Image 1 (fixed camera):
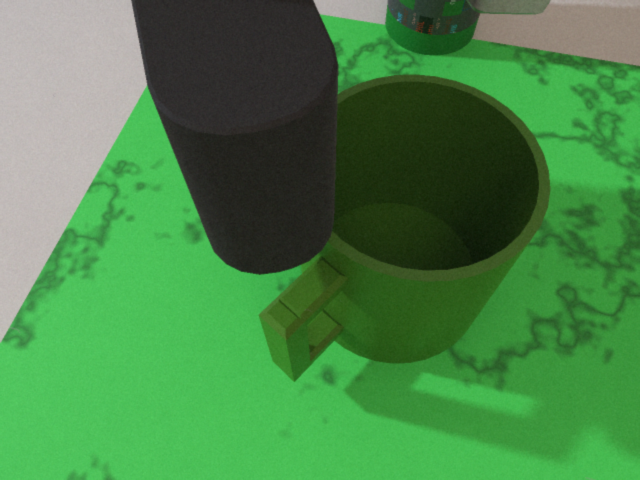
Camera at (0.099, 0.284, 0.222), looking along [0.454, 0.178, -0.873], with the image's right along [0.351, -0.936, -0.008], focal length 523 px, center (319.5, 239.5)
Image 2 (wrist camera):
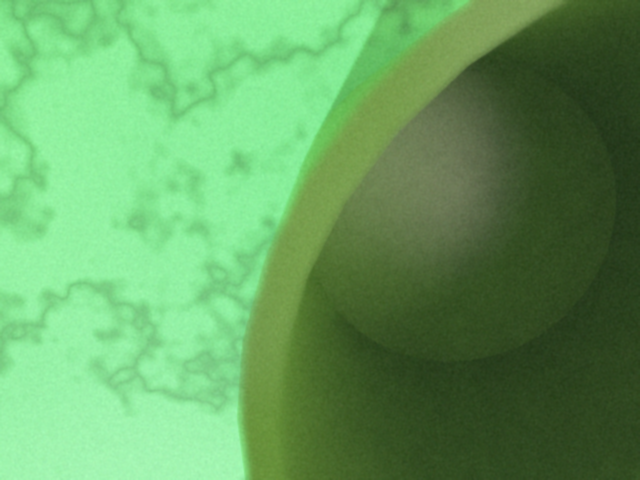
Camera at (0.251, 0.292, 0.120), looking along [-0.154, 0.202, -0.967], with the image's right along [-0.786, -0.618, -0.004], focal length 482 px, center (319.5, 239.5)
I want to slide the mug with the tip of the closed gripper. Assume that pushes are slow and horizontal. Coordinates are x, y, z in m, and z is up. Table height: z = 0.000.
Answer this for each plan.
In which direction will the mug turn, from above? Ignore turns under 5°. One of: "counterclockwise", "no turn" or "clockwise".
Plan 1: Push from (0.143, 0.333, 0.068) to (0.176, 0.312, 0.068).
no turn
